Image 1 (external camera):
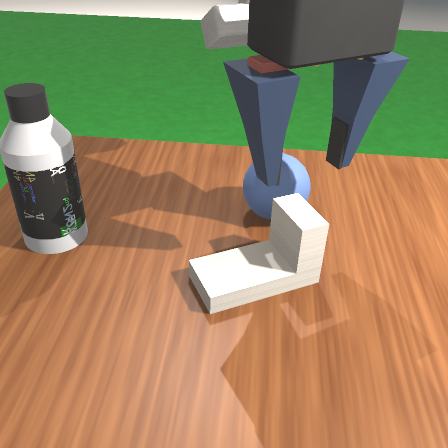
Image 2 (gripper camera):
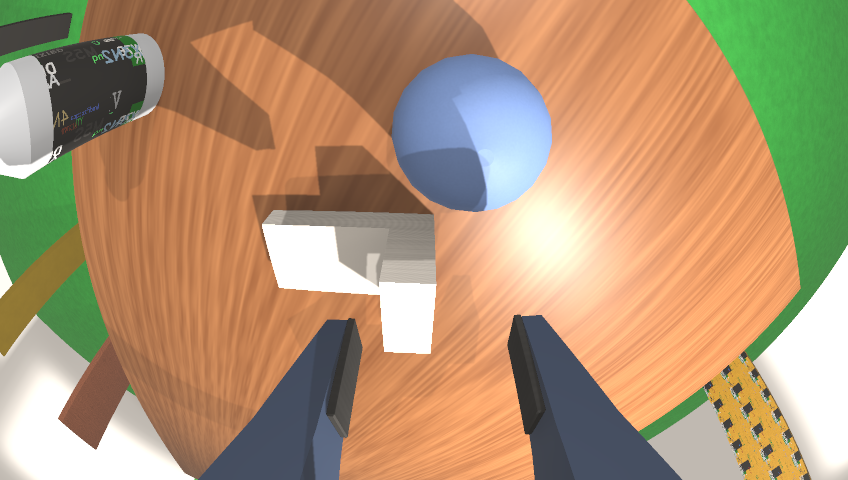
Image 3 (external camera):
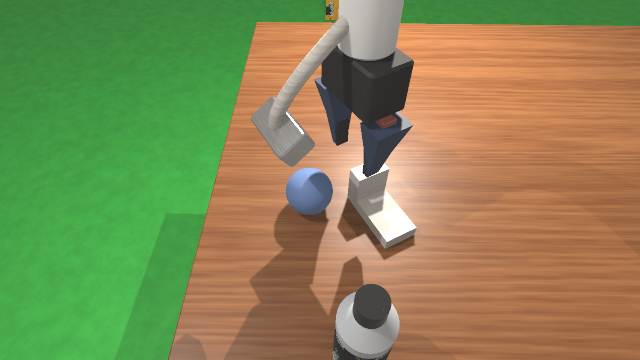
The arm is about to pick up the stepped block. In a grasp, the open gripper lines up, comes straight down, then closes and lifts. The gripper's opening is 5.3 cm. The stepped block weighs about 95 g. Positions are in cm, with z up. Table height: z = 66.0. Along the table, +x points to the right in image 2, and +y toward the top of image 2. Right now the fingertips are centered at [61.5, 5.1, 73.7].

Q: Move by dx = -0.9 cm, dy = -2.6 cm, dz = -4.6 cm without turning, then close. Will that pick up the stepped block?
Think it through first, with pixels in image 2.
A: Open fingertips: [363, 298] and [467, 296]
Their height above the table: 3.2 cm
Way in: clear.
The fingers overlap it by 2.5 cm from their tips.
Width at the pads: 2.2 cm
Once gripped, the pads press on it head-on.
Weight: about 95 g
Center of mass: [369, 266], 2.3 cm horizontally from the middle of where it's gripped
The pads can hold that.
Answer: Yes.

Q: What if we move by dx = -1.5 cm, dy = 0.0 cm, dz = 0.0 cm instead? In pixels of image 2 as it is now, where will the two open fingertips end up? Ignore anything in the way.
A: [318, 330] and [466, 331]

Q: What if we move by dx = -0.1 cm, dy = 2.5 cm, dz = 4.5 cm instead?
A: [304, 411] and [561, 408]

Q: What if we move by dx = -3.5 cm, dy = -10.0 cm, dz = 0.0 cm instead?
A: [328, 433] and [416, 438]

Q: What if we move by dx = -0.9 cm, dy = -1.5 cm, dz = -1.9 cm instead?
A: [350, 320] and [474, 319]
